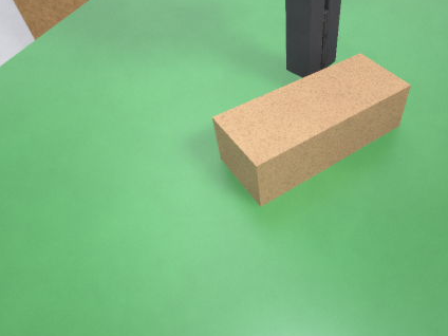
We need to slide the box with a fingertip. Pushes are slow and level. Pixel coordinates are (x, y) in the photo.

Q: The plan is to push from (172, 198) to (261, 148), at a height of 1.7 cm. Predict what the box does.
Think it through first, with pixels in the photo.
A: In the photo, it goes mostly right.
The center of mass is at (315, 122). Projected to the push's height, it's at (316, 117).
The push's line passes through the center of mass.
Pushing right, through the center of mass, slides it with almost no turn.
Answer: It slides along with almost no turn.
